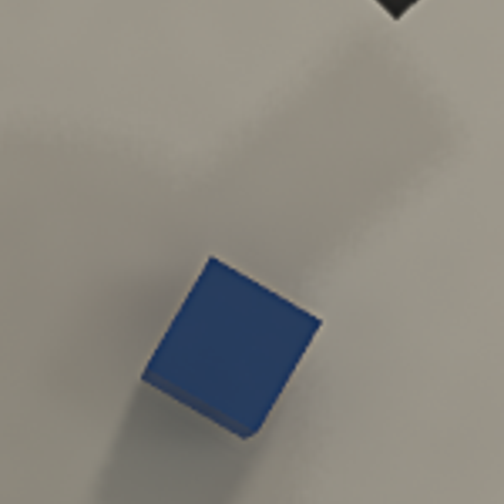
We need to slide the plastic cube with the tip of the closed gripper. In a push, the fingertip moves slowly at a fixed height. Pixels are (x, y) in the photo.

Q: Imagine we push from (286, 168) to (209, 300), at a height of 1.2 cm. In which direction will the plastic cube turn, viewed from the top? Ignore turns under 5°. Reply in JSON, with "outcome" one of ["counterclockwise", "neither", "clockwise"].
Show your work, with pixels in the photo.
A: In the photo, it goes mostly down.
The center of mass is at (228, 350).
The push's line passes left of the center of mass.
Pushing down, left of the center of mass, turns it counterclockwise.
Answer: {"outcome": "counterclockwise"}
